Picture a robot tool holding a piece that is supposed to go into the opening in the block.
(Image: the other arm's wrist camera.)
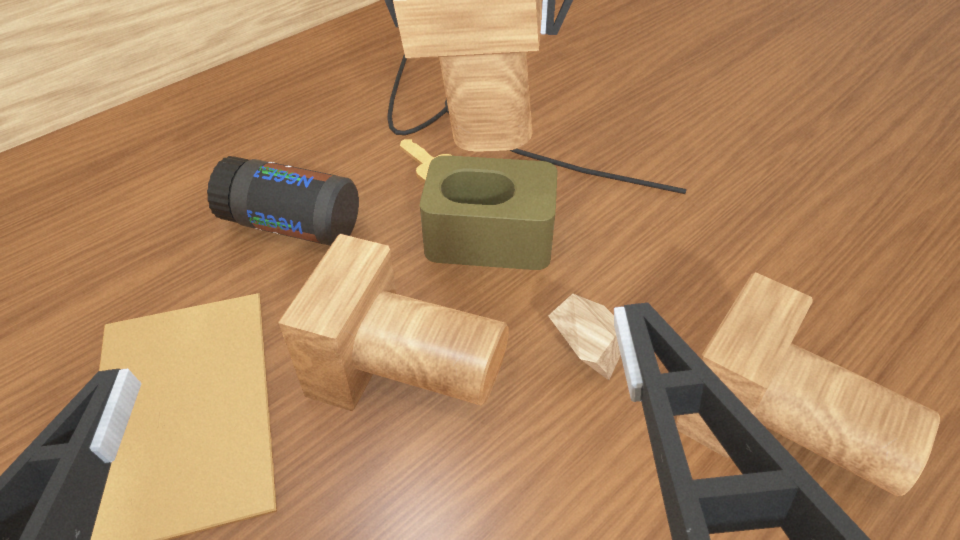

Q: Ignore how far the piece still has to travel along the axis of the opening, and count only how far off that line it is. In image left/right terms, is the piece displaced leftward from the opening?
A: No

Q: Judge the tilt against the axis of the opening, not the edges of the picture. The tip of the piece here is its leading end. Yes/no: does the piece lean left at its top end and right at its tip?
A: yes

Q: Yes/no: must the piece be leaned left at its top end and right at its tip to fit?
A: no
